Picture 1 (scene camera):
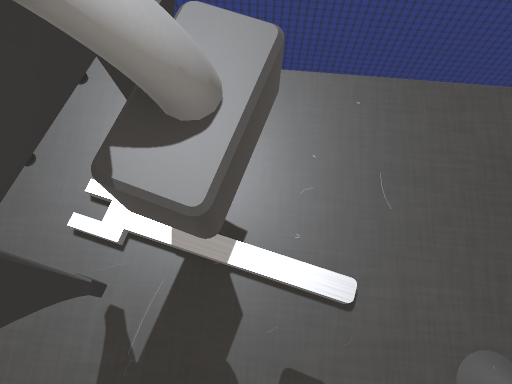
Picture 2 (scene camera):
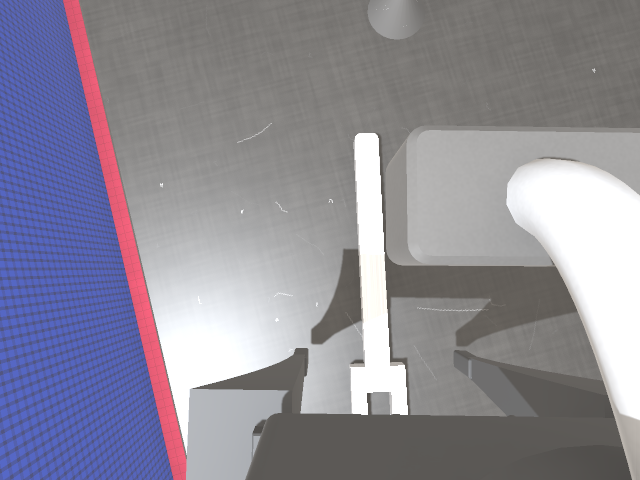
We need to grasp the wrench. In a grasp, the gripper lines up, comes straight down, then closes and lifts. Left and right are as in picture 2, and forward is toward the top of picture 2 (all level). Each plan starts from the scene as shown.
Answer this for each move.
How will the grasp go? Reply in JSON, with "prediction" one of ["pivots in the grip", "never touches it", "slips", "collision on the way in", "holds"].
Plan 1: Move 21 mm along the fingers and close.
{"prediction": "holds"}
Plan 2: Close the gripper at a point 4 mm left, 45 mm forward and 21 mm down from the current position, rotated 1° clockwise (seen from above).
{"prediction": "holds"}
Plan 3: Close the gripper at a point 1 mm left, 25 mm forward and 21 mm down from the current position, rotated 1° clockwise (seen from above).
{"prediction": "holds"}
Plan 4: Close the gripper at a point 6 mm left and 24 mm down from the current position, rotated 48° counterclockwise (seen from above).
{"prediction": "pivots in the grip"}
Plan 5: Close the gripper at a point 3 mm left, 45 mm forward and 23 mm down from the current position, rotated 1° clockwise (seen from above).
{"prediction": "holds"}
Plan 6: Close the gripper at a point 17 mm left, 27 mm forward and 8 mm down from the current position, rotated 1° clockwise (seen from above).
{"prediction": "never touches it"}
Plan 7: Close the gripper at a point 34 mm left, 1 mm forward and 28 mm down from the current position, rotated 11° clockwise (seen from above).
{"prediction": "collision on the way in"}
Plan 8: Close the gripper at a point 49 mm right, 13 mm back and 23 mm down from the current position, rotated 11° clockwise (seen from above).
{"prediction": "collision on the way in"}
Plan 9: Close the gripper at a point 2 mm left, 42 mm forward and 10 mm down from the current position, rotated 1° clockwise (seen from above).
{"prediction": "never touches it"}
